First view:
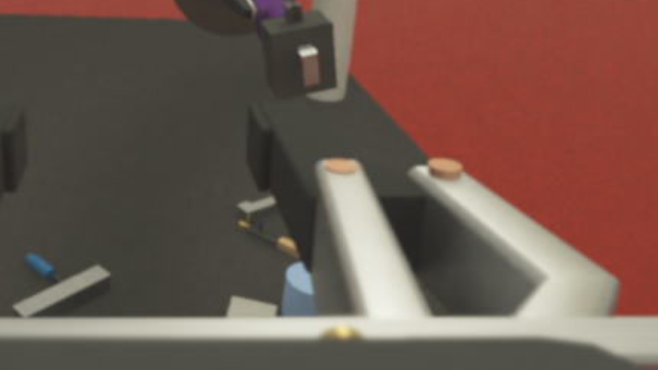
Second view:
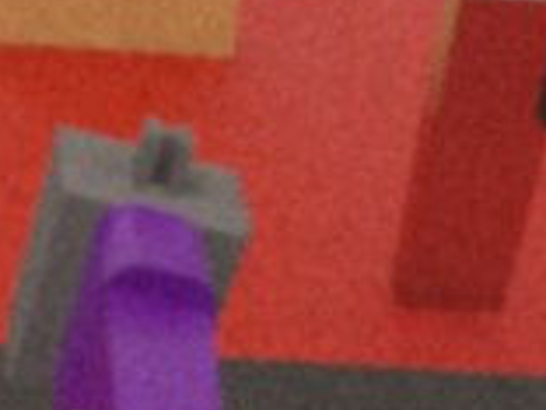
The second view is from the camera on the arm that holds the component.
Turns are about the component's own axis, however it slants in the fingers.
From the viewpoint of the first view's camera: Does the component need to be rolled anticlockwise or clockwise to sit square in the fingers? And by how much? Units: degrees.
Clockwise, 16°
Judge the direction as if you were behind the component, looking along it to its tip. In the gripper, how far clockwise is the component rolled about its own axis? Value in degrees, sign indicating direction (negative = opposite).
16
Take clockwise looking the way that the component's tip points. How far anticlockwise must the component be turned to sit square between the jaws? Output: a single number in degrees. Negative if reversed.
16
